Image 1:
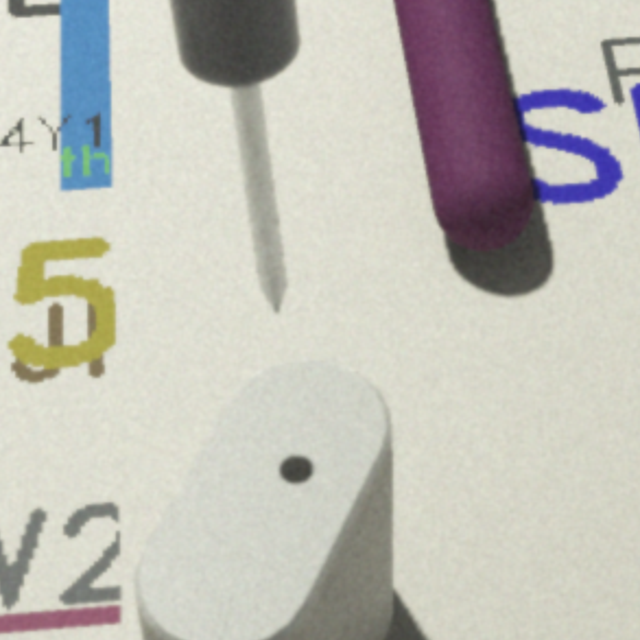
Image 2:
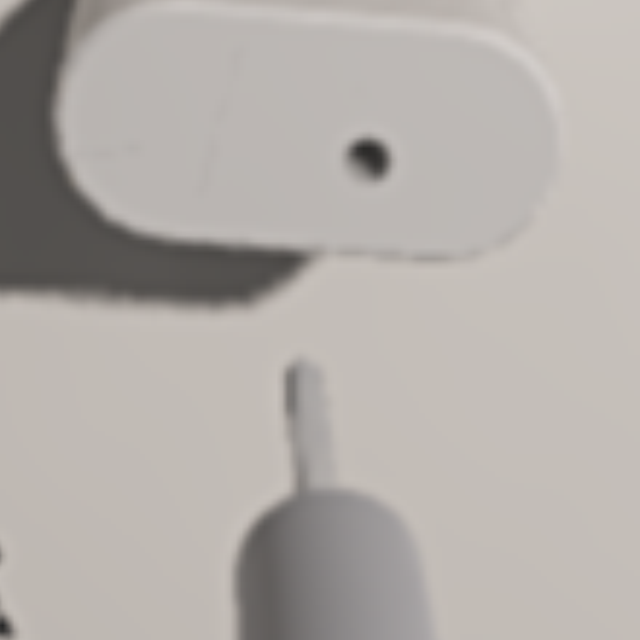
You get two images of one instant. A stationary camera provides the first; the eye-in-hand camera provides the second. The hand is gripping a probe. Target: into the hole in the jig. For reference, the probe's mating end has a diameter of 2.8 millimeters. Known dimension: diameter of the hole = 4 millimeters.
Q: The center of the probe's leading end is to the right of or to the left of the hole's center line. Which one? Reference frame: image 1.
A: Left

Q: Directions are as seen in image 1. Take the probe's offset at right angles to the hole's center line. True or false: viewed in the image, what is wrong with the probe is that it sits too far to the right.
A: False

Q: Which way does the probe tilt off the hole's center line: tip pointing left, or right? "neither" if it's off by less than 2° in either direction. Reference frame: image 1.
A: Right

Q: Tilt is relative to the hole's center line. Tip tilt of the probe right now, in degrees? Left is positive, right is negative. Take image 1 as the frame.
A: -2.7°

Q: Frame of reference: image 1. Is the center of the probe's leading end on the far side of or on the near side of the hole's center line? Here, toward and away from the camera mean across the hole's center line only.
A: Near side

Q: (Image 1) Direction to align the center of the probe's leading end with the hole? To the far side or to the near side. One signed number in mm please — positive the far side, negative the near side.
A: 6

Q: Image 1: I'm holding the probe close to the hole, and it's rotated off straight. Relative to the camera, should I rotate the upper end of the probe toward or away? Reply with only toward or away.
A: toward

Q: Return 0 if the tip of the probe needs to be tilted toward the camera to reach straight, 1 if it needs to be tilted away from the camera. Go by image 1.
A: 1
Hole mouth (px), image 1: (296, 469)
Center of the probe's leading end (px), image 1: (277, 312)
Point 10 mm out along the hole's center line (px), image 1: (293, 417)
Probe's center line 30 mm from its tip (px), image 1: (245, 92)
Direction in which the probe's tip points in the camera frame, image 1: [0.07, 0.68, 0.73]
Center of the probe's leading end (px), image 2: (300, 358)
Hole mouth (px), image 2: (367, 161)
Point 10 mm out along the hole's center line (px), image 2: (372, 203)
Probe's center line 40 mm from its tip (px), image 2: (332, 609)
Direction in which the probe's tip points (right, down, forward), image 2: [-0.07, -0.44, 0.90]
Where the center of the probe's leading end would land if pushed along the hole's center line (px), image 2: (292, 179)
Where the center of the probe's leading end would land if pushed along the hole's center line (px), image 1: (291, 515)

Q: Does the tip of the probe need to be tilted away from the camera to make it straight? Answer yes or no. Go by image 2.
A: no
